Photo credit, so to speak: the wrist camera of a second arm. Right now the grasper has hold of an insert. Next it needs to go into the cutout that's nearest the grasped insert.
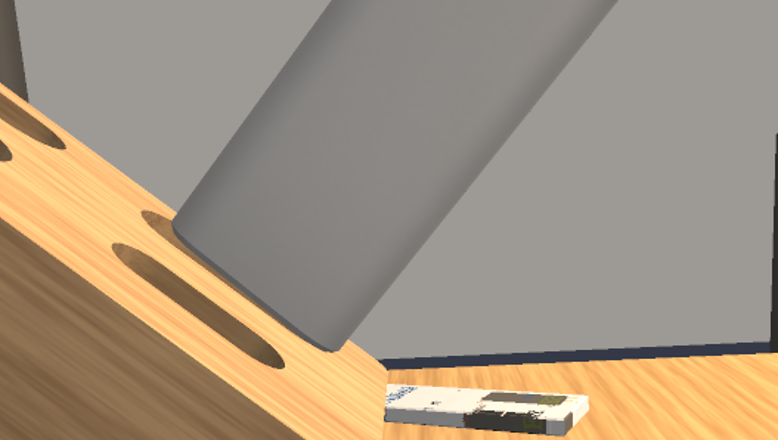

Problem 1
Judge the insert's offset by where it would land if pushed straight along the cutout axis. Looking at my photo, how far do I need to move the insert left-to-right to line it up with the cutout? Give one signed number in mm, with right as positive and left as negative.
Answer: -6.3 mm
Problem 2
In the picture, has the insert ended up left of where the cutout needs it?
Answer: No
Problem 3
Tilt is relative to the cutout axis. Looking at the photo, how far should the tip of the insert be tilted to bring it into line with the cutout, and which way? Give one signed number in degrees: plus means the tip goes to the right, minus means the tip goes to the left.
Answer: 2°
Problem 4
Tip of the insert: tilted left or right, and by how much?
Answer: Left by 2°
